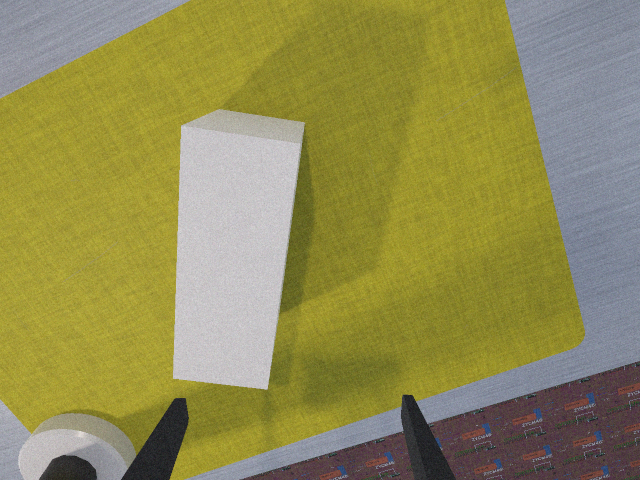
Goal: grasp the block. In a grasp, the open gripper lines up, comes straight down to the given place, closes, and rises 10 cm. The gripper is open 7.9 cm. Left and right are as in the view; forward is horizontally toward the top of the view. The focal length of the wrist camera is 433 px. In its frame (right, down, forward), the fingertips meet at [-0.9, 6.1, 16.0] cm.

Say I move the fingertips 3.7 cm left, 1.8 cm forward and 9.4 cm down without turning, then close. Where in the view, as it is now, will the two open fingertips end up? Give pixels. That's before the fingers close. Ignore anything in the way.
[164, 258] and [306, 256]

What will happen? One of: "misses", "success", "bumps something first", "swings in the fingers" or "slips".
success

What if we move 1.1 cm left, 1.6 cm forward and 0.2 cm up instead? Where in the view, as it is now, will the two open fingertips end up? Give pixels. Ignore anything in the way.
[150, 376] and [375, 373]

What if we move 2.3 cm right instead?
[248, 407] and [462, 404]
